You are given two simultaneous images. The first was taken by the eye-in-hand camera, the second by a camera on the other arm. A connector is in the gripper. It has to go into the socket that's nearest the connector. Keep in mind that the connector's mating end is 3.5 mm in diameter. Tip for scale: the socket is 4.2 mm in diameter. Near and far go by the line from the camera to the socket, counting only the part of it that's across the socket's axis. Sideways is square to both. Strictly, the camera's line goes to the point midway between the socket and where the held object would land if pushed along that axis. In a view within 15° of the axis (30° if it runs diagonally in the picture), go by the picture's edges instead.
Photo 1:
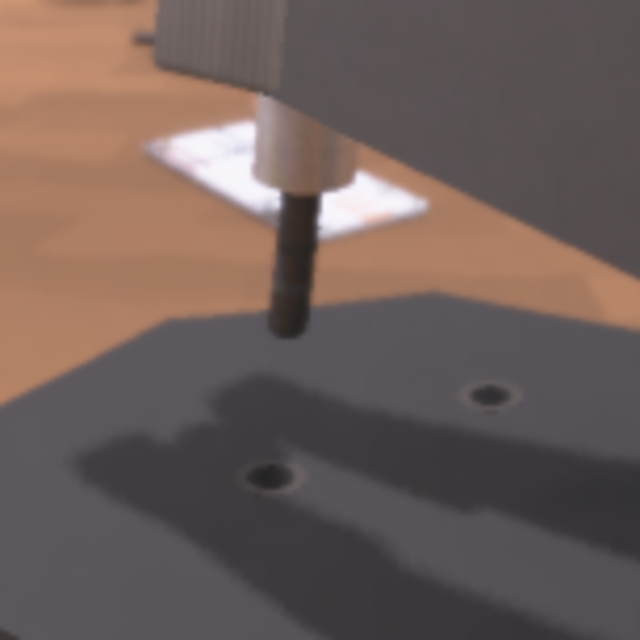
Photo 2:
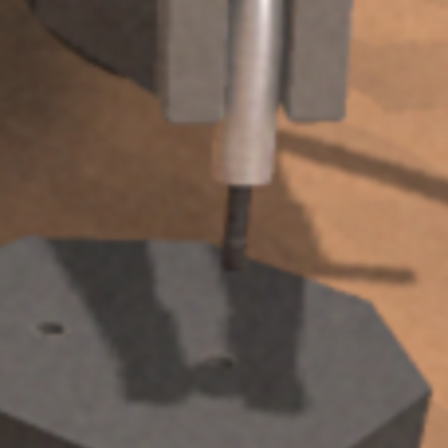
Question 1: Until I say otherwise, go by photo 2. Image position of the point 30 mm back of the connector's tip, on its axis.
(251, 65)
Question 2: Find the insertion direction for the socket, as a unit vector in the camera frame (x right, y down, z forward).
[-0.11, 0.89, 0.44]
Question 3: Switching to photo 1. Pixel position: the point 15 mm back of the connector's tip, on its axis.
(304, 165)
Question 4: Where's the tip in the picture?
(286, 333)
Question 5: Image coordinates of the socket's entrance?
(271, 477)
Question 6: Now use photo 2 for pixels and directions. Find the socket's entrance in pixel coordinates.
(219, 361)
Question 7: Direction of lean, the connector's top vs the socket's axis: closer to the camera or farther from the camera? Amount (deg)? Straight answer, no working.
farther, 2 degrees
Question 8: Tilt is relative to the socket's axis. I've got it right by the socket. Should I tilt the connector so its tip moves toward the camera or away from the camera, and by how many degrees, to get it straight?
Tip away from the camera, 2°
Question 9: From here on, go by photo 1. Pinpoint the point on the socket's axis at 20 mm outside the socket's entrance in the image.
(281, 272)
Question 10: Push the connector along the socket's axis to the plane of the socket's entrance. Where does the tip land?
(277, 480)
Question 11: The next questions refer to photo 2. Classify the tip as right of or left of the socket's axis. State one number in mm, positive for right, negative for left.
-0.2
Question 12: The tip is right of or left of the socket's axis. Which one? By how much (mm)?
left, 0.2 mm
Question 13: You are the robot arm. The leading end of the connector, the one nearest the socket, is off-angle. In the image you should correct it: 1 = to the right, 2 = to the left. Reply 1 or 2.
2
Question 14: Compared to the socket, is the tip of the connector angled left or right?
Right.
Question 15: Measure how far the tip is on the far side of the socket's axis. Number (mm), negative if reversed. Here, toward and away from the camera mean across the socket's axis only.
0.7
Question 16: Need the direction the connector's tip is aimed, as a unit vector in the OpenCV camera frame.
[-0.06, 0.92, 0.40]
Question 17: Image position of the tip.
(232, 268)
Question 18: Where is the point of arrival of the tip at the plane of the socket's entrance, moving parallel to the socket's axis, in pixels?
(218, 359)
